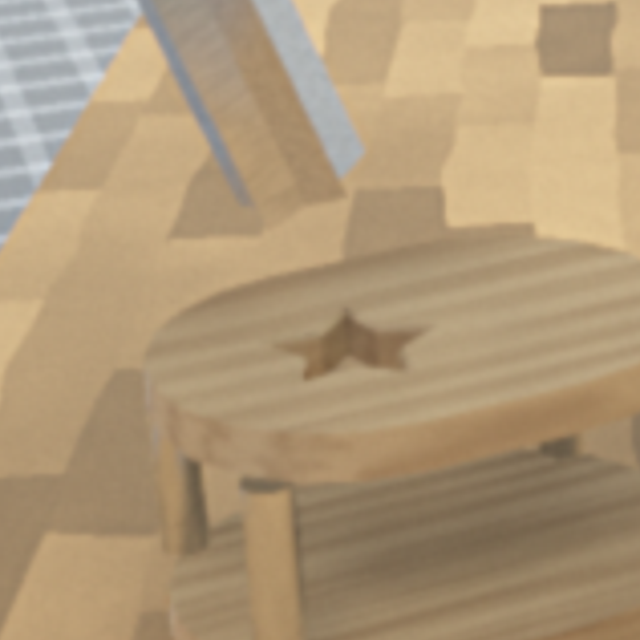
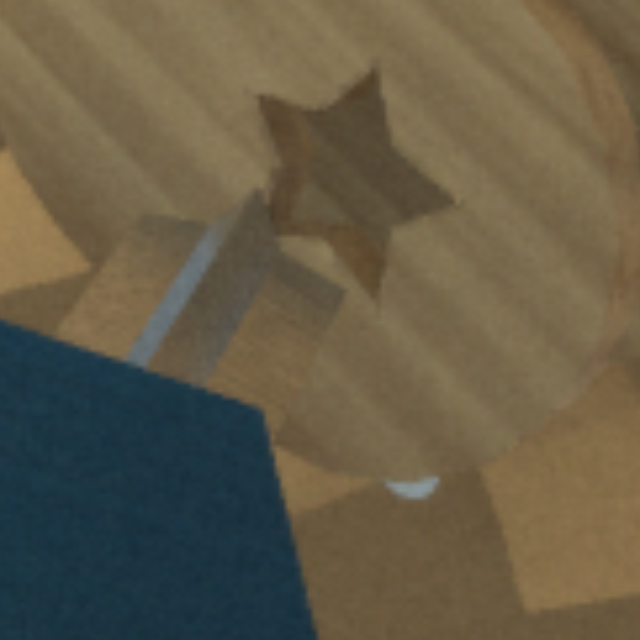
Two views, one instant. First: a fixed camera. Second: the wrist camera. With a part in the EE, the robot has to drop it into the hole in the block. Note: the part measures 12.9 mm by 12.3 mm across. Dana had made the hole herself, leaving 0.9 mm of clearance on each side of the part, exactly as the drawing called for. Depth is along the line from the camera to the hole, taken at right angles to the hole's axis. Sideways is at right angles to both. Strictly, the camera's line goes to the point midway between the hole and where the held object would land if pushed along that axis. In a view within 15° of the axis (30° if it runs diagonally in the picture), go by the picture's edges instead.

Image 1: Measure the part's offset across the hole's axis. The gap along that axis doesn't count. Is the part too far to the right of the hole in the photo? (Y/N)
N
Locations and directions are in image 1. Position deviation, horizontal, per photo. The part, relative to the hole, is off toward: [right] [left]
Left
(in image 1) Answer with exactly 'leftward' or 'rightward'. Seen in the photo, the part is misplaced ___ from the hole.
leftward
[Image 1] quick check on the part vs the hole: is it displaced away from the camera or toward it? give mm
toward the camera, 1 mm
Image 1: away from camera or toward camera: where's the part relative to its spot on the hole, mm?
toward camera, 1 mm
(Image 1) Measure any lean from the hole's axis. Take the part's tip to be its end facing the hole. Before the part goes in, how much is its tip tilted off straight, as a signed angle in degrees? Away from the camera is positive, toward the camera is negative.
+7°
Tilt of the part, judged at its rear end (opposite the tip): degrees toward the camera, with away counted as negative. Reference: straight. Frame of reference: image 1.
7°
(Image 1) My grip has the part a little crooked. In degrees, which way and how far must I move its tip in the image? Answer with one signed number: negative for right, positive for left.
19°
